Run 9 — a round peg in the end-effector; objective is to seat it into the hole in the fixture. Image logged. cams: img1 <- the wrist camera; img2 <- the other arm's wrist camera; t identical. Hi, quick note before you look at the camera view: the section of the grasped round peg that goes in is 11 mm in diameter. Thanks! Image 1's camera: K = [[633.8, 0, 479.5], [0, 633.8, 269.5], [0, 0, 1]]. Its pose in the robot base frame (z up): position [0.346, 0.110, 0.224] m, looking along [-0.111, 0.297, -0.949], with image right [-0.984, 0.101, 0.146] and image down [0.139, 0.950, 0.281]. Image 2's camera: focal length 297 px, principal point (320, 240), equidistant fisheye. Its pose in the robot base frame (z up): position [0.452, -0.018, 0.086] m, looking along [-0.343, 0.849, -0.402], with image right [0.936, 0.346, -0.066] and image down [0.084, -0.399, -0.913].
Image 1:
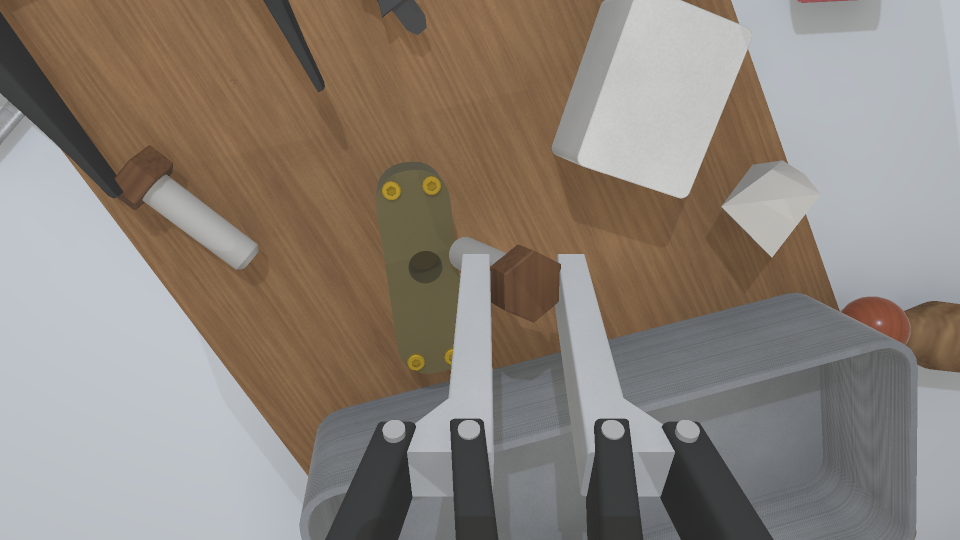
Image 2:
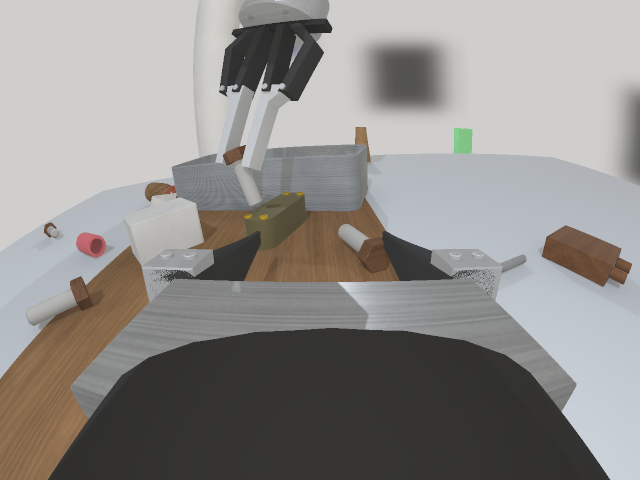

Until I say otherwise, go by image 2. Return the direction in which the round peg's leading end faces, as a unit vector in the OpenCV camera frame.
[0.35, 0.90, 0.28]
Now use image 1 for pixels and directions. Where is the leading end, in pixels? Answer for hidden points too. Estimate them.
(462, 252)
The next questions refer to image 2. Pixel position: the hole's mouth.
(273, 205)
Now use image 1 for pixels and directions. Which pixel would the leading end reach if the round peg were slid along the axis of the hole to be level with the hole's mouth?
(461, 251)
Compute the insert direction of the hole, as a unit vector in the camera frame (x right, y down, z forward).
[-0.15, -0.28, 0.95]
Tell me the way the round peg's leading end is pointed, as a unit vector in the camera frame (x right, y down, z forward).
[-0.44, -0.23, 0.87]
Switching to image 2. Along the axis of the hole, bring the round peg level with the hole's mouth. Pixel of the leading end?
(257, 206)
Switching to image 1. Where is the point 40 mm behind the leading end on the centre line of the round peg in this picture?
(522, 281)
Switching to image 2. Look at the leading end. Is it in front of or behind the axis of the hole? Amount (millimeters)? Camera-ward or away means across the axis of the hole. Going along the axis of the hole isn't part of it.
Behind, 4 mm
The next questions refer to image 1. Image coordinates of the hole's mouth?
(425, 267)
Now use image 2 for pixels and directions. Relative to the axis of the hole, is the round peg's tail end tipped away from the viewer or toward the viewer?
Away
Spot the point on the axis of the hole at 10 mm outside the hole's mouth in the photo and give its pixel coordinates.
(271, 193)
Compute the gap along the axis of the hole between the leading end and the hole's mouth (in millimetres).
1 mm
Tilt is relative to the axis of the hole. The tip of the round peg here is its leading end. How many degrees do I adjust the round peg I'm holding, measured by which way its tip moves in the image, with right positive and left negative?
-15°
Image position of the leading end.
(256, 205)
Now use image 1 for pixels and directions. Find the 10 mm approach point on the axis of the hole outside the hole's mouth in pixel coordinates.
(427, 275)
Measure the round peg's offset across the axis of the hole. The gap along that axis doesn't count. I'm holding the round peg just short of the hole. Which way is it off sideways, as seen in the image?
Right.
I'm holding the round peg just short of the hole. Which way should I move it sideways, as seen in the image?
Left.
